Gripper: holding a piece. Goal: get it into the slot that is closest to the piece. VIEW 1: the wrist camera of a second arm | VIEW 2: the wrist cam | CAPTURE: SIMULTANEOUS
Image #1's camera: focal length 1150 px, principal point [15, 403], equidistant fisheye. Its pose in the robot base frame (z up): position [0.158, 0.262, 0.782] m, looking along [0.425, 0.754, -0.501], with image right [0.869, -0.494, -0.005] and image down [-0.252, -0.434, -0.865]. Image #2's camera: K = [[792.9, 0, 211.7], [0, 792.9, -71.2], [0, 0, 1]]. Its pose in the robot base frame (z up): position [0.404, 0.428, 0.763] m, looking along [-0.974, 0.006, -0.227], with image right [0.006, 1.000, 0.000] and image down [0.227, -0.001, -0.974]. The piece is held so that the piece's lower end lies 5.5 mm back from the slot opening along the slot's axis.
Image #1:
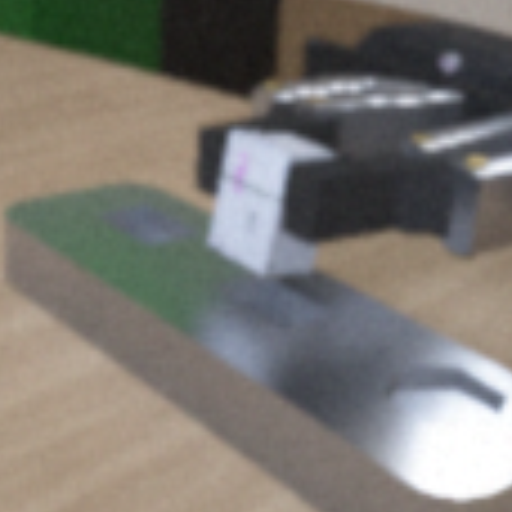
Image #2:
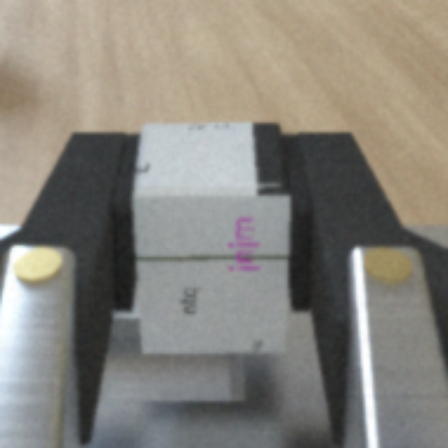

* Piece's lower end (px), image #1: [259, 260]
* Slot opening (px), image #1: [279, 297]
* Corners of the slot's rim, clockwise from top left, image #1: [222, 287], [275, 273], [337, 307], [283, 323]
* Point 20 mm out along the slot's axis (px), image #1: [288, 207]
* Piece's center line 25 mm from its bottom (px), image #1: [283, 147]
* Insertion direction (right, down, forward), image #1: [0.01, 0.87, 0.50]
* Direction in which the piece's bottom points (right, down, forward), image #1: [-0.13, 0.89, 0.44]
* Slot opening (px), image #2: [157, 346]
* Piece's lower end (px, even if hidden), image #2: [213, 313]
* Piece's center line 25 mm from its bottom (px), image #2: [211, 161]
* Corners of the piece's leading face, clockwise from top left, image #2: [155, 278], [271, 277], [278, 351], [148, 352]
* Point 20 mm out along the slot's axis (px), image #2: [155, 216]
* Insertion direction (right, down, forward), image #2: [0.00, 0.97, 0.23]
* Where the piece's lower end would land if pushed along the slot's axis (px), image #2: [213, 347]
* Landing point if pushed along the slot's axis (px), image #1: [257, 284]
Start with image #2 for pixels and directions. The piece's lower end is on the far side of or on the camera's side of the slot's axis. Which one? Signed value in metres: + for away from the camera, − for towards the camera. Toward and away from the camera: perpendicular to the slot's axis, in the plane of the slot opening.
-0.0006
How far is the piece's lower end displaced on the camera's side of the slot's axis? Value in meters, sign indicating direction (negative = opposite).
0.0006
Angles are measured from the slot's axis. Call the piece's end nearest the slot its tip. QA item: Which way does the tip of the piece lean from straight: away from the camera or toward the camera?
The tip leans 8° away from the camera.
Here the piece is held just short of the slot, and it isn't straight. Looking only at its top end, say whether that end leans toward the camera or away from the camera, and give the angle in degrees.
Toward the camera, 8°
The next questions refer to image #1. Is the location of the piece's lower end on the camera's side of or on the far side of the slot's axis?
Far side
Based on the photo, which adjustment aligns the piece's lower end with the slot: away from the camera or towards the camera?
Towards
